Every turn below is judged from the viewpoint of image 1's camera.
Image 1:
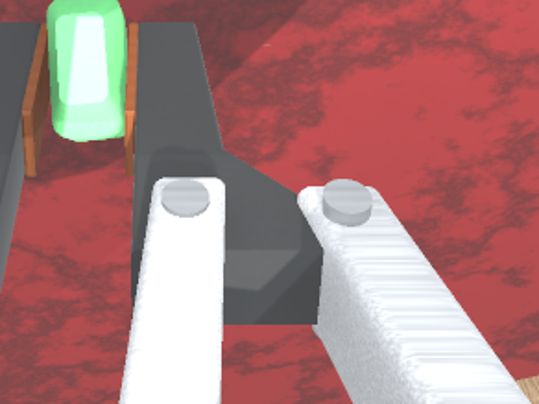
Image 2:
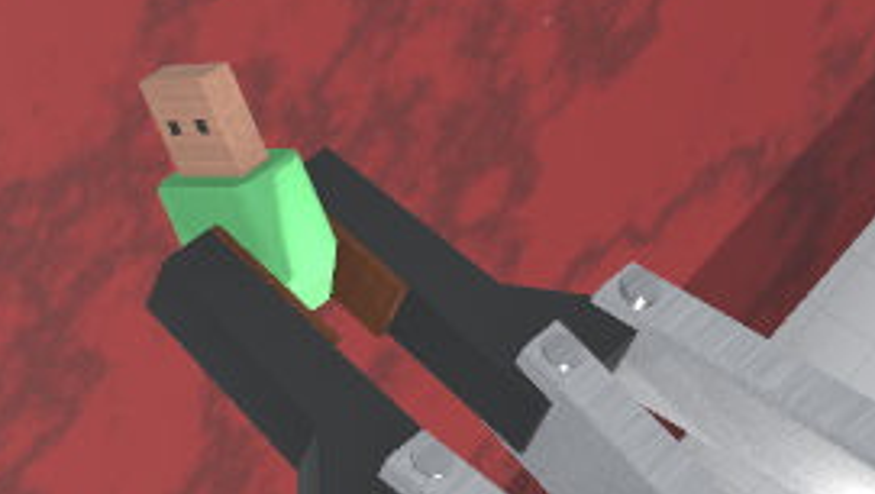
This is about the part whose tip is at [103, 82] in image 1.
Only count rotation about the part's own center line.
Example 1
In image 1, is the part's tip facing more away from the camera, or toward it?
Away
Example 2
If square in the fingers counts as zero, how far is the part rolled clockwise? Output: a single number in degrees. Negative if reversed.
-5.4
